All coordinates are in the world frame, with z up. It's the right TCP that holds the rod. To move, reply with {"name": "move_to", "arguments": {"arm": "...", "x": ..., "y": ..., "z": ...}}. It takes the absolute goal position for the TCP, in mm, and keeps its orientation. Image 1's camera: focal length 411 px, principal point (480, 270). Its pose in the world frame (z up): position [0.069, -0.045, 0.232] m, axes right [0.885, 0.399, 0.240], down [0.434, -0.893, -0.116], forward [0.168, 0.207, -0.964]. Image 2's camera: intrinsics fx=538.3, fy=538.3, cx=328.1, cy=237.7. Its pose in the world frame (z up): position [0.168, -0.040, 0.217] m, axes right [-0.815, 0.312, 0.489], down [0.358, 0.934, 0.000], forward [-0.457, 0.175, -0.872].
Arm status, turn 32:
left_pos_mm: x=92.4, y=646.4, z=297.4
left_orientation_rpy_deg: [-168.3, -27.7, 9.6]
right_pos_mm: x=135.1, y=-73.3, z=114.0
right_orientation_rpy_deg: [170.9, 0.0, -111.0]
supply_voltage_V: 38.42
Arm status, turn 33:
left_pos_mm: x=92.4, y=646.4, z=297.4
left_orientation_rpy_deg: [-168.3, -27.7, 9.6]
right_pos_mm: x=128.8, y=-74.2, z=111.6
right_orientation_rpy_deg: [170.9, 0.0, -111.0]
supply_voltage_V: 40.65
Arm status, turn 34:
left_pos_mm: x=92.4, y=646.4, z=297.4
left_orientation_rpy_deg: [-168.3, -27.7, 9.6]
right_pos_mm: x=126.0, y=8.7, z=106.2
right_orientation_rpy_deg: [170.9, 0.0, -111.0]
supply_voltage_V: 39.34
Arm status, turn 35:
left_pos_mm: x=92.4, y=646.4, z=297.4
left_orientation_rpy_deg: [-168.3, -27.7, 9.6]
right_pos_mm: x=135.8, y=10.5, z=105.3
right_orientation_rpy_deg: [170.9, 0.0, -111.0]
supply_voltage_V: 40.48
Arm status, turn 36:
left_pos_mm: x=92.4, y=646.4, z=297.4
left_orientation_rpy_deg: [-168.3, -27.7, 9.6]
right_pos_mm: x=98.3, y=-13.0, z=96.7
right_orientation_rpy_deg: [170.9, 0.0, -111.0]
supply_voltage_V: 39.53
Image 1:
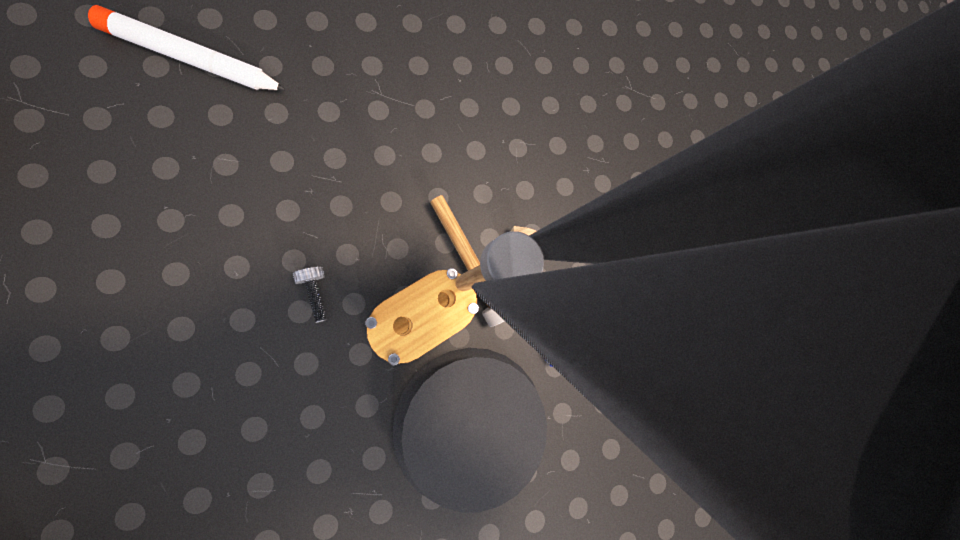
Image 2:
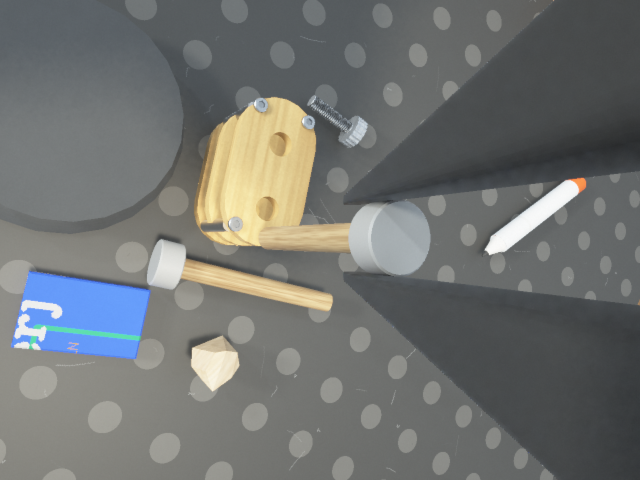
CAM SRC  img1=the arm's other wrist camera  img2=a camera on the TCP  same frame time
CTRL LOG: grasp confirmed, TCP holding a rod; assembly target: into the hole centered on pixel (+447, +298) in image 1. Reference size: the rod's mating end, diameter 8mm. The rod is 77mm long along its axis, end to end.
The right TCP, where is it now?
x=98.3, y=-13.0, z=96.7
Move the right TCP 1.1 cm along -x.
{"name": "move_to", "arguments": {"arm": "right", "x": 87.3, "y": -13.0, "z": 96.7}}
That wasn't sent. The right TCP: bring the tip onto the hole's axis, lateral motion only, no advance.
{"name": "move_to", "arguments": {"arm": "right", "x": 94.4, "y": -22.7, "z": 96.7}}
